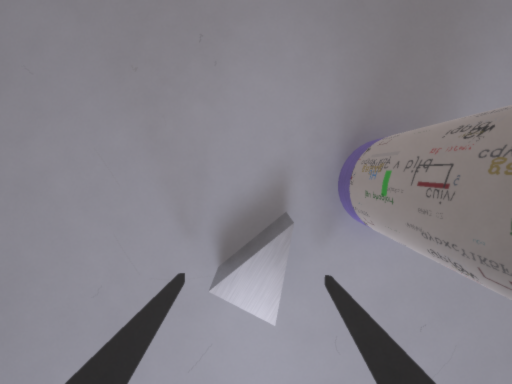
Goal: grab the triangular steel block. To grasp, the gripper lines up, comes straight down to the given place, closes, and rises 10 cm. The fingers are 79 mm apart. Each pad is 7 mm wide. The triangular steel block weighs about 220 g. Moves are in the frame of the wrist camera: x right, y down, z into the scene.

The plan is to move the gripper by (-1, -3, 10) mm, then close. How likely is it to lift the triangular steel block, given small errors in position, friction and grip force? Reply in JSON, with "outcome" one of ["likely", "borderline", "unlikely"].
{"outcome": "likely"}

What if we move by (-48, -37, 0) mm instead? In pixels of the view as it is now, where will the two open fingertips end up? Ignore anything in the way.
(99, 211) and (239, 213)

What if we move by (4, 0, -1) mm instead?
(192, 278) and (333, 280)

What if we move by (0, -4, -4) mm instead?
(181, 273) and (327, 275)

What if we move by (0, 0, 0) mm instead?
(185, 277) and (324, 279)

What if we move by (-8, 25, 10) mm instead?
(178, 310) and (306, 312)

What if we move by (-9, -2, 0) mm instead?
(169, 273) and (308, 276)

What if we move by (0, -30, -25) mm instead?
(163, 234) and (345, 237)
